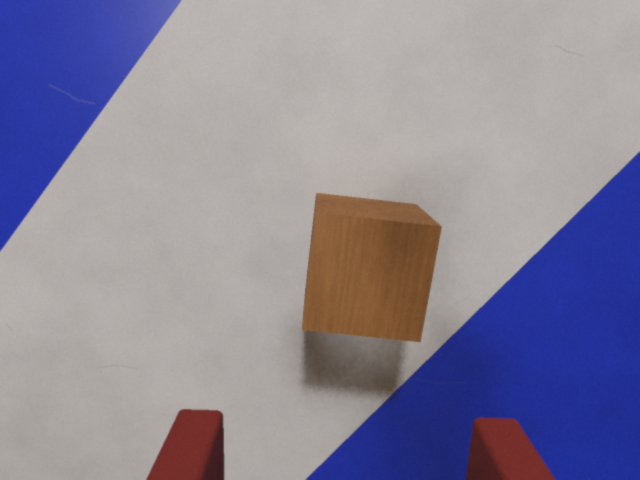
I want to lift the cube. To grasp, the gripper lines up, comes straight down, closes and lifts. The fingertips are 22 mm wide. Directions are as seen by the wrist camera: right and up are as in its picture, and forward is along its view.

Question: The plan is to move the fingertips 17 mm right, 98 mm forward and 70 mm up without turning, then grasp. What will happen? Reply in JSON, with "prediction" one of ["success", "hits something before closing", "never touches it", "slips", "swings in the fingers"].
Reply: {"prediction": "success"}

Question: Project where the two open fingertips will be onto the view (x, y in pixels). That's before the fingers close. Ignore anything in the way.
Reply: (302, 206) and (437, 210)

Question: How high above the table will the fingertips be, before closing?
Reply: 26 mm

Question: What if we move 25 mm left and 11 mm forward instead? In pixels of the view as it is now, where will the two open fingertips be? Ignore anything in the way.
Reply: (145, 427) and (368, 434)

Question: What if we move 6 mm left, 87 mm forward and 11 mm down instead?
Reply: (250, 384) and (392, 389)

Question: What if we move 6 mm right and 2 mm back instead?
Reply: (247, 448) and (494, 456)

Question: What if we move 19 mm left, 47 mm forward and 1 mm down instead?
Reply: (199, 391) and (374, 396)

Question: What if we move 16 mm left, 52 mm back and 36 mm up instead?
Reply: (47, 360) and (468, 373)

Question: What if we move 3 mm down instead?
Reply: (224, 456) and (467, 463)
